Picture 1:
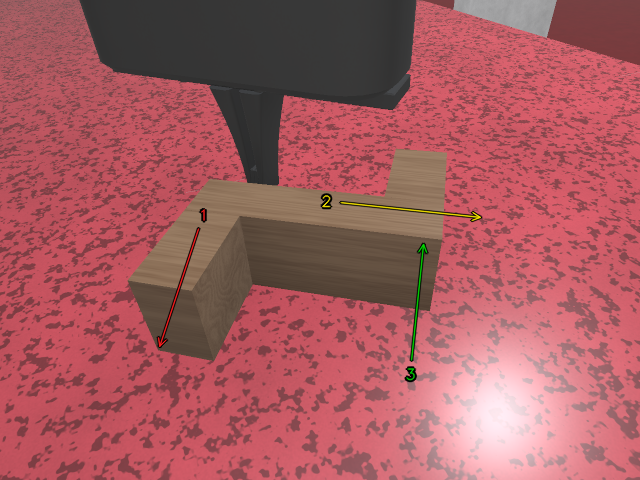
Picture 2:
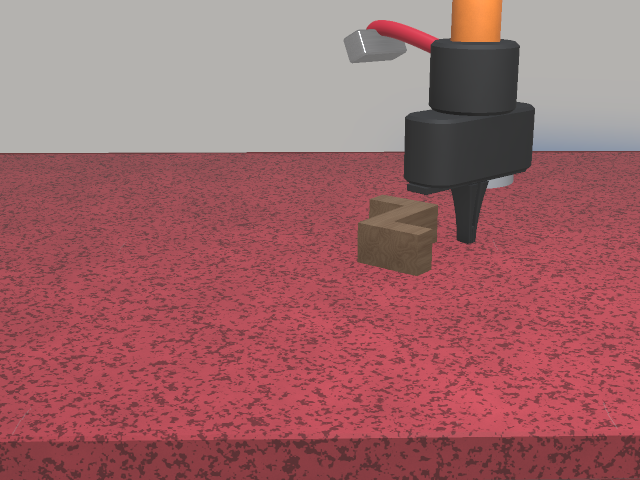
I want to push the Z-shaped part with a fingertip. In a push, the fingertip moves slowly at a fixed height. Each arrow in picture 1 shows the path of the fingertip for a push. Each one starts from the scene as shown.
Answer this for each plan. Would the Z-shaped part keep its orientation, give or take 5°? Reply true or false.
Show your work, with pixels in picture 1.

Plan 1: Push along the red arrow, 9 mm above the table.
Center of mass: [315, 242]
Path: [198, 228] to [159, 346]
Looking along the push, its line passes 51 mm right of the center of mass.
Pushing on the right turns it counterclockwise.
Answer: false

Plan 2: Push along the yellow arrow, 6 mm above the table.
Center of mass: [315, 242]
Path: [340, 202] to [480, 217]
Looking along the push, its line passes 44 mm left of the center of mass.
Pushing on the left turns it clockwise.
Answer: false
